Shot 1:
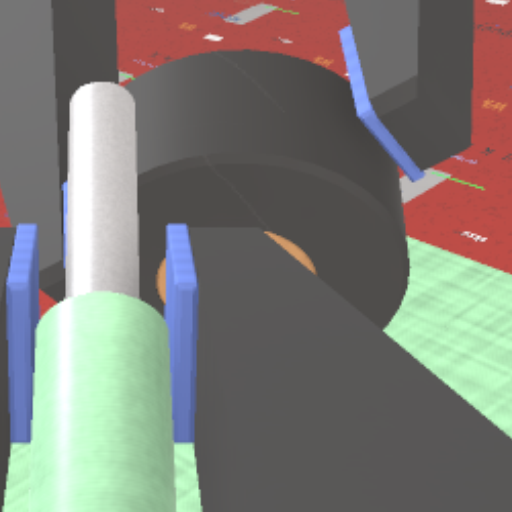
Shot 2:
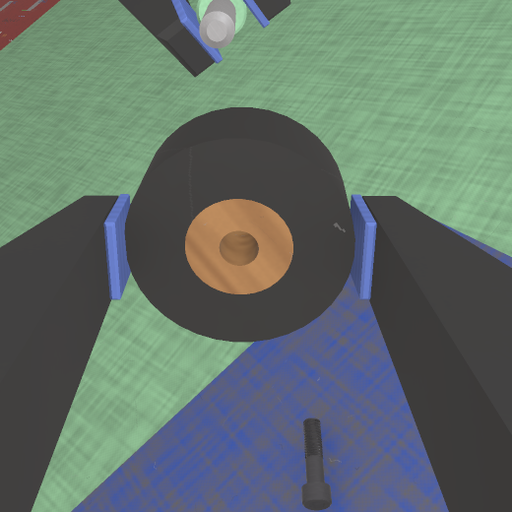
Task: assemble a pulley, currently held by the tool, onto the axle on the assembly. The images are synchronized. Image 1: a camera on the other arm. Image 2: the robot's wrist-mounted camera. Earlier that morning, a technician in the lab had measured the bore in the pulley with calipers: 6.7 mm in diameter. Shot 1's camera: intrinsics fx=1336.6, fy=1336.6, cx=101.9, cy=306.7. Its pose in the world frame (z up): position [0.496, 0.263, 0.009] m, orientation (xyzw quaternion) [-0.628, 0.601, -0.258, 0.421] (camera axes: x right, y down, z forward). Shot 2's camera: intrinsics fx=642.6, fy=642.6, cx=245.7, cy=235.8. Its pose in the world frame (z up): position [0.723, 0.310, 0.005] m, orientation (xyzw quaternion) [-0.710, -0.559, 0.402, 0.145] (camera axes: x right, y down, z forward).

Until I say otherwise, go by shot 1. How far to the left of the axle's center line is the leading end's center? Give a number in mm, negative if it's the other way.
-13.1

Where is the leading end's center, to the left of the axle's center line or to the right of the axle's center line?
Right

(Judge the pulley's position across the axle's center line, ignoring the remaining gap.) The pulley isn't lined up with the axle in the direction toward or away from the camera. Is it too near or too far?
Too far

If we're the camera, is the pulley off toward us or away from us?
away from us

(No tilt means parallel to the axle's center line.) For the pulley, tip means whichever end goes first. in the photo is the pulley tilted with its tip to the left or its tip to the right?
left
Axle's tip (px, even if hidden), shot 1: (102, 98)
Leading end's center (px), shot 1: (236, 284)
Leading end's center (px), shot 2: (243, 204)
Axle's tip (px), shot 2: (216, 31)
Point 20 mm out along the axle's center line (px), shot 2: (212, 49)
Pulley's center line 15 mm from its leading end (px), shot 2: (239, 240)
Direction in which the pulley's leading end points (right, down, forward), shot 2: [0.04, -0.46, 0.89]
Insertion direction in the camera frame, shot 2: [-0.01, -0.43, 0.91]
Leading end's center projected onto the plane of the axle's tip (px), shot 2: (243, 201)
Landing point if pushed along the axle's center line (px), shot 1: (237, 293)

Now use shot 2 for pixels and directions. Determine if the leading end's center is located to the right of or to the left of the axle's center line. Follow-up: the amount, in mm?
Right, 6.6 mm

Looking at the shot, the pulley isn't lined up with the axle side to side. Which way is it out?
Right
